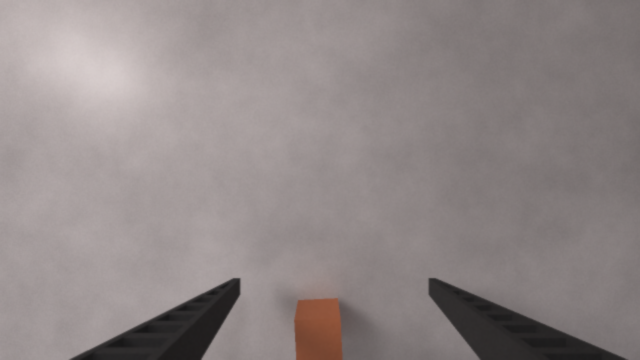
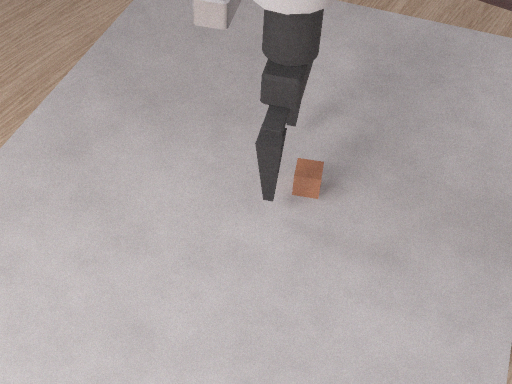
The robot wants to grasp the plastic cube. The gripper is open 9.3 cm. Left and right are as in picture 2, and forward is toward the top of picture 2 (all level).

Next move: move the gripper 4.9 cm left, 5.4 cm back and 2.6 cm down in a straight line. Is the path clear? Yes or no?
No
